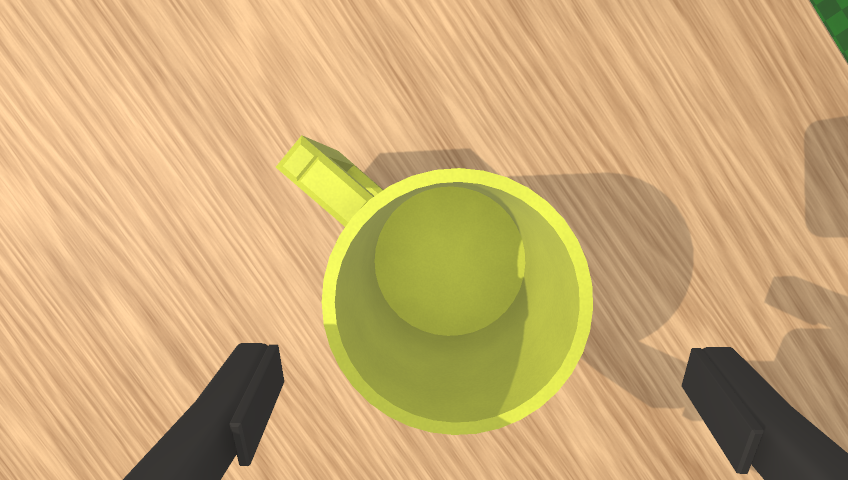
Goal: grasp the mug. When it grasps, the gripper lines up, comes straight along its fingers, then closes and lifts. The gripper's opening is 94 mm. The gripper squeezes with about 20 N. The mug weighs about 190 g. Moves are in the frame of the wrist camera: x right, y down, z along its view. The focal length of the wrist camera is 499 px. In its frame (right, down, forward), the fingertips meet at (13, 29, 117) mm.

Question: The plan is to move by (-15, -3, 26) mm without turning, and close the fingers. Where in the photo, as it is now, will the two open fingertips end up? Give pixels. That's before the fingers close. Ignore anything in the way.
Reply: (256, 328) and (586, 331)

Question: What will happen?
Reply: It's held firmly, and lifts cleanly.

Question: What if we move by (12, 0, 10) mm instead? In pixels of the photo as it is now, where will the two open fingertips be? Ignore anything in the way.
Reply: (340, 353) and (712, 356)

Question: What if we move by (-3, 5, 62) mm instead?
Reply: (322, 334) and (584, 336)

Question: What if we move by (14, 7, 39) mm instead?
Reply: (361, 353) and (663, 356)

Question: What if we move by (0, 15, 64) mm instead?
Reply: (332, 361) and (591, 364)
